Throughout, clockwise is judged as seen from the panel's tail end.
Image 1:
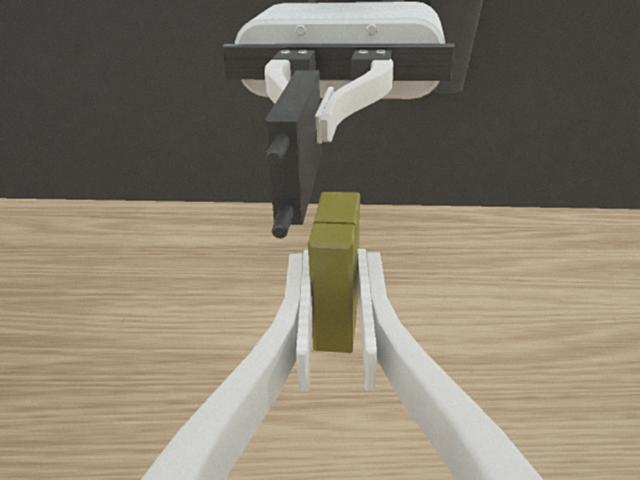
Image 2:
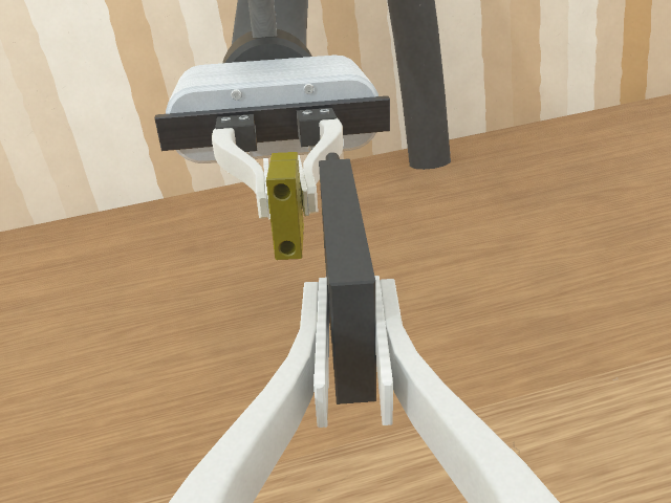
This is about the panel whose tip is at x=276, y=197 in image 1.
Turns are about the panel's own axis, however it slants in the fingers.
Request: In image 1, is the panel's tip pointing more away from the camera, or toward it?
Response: Toward
